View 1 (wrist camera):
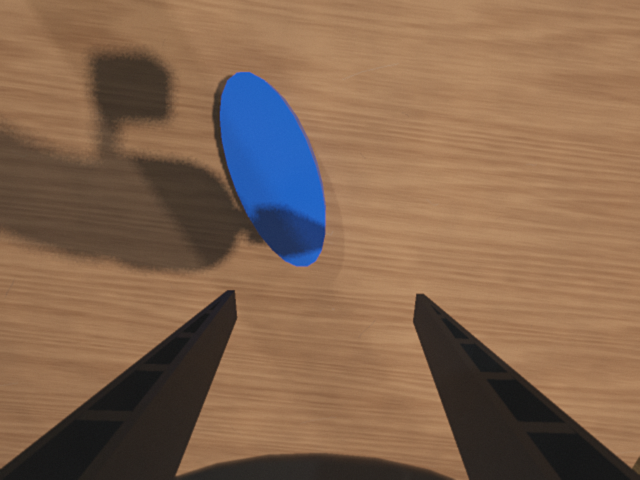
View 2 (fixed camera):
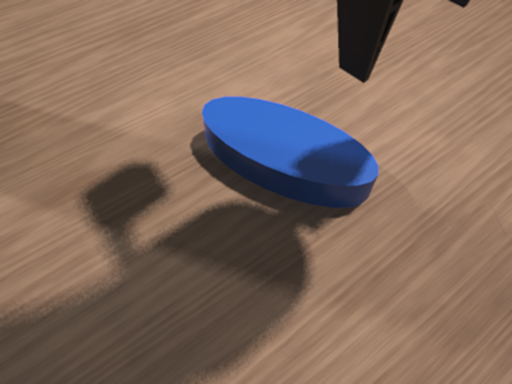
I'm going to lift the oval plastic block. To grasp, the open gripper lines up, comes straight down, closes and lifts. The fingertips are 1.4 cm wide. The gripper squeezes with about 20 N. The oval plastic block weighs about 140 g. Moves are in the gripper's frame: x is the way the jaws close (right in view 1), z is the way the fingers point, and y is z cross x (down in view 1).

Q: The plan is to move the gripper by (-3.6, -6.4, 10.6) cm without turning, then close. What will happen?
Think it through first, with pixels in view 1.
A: Open fingertips: (218, 143) and (332, 144)
Their height above the table: 0.7 cm
Way in: clear.
The fingers overlap it by 2.0 cm from their tips.
Width at the pads: 5.7 cm
Once gripped, the pads press on it about 10° from head-on.
Weight: about 140 g
Center of mass: (278, 175), 2.1 cm horizontally from the middle of where it's gripped
The pads can hold that.
Answer: It's held firmly, and lifts cleanly.

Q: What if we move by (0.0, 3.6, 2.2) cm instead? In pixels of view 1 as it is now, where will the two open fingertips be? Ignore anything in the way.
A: (252, 341) and (396, 344)

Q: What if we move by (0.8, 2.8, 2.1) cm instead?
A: (264, 329) and (413, 332)

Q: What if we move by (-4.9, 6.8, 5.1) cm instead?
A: (190, 352) and (309, 355)

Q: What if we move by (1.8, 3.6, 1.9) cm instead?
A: (284, 346) and (432, 349)

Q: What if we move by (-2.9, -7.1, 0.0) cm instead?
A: (143, 135) and (355, 138)

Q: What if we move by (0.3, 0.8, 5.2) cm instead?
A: (265, 272) and (396, 274)

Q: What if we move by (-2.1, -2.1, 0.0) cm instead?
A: (183, 259) and (369, 263)

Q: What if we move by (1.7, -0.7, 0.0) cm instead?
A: (272, 291) and (454, 295)
